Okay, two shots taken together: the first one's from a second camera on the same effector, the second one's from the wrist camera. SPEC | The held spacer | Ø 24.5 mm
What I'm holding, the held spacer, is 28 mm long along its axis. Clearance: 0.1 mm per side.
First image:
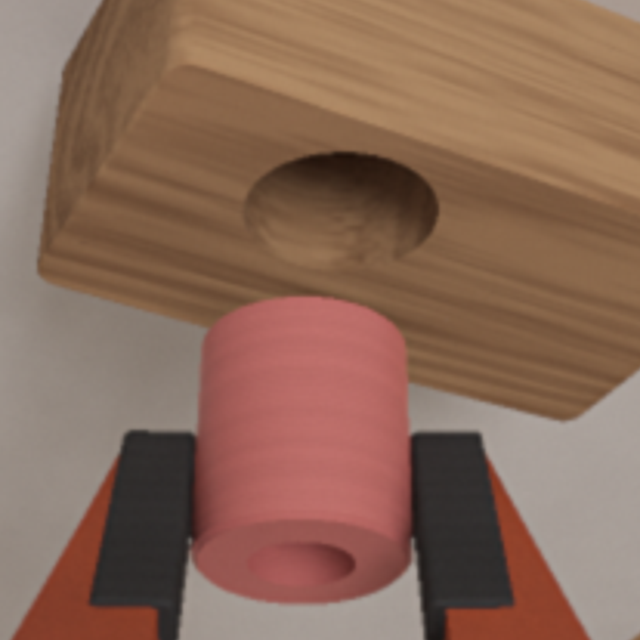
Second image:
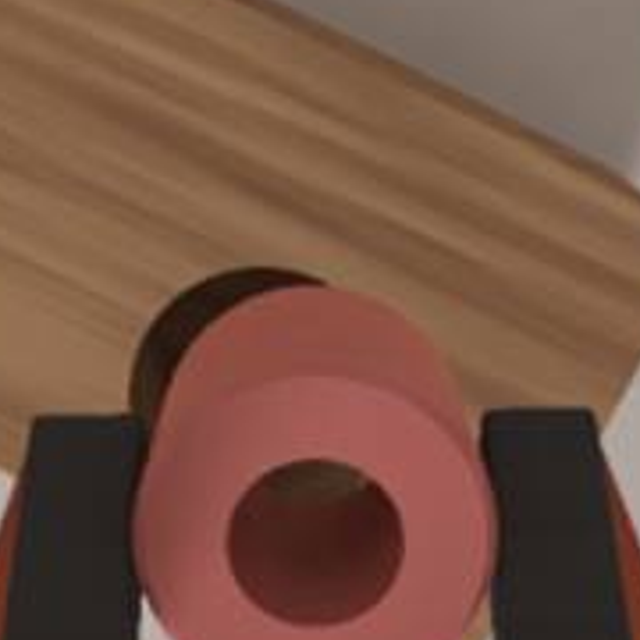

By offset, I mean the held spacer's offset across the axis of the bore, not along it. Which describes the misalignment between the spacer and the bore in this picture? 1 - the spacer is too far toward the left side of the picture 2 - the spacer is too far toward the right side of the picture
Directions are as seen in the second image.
2
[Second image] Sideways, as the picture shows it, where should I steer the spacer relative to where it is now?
Further left
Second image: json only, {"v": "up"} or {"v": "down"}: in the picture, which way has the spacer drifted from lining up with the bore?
{"v": "up"}
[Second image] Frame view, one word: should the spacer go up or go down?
down
